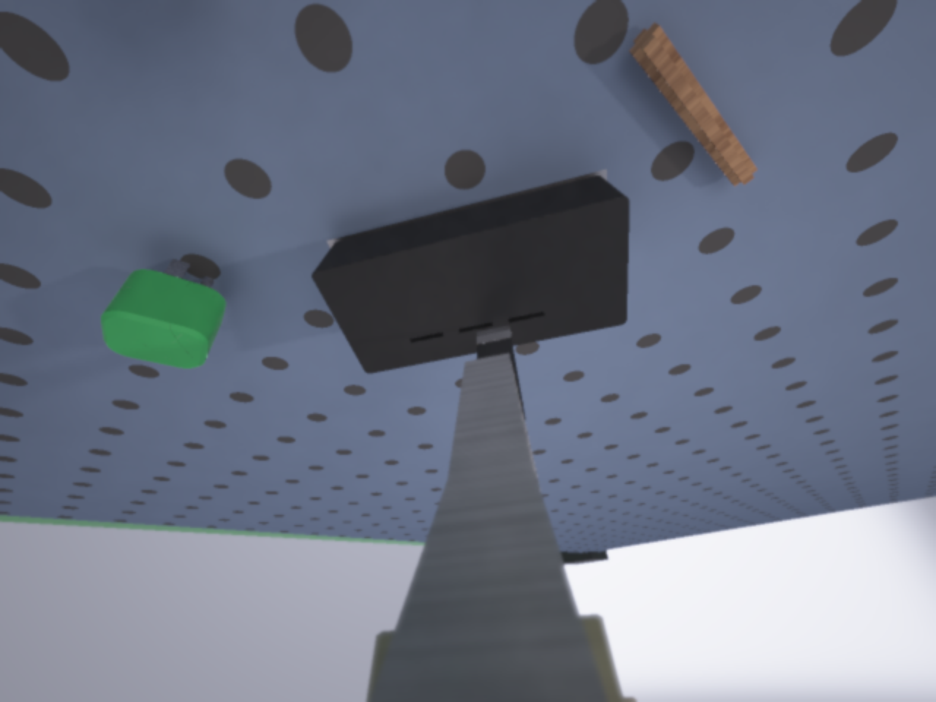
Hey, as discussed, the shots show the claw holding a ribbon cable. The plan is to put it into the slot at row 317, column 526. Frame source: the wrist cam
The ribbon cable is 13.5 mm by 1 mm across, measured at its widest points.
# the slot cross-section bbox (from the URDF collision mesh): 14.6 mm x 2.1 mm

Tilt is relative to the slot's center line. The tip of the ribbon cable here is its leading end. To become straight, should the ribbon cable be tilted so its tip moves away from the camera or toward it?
It should be tilted so its tip moves toward the camera.
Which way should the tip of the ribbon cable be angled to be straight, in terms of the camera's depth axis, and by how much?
Toward the camera, 10°
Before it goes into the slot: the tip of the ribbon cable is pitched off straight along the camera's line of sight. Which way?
Away from the lens
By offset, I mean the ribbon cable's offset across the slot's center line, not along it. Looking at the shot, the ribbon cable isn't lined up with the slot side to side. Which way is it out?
Left
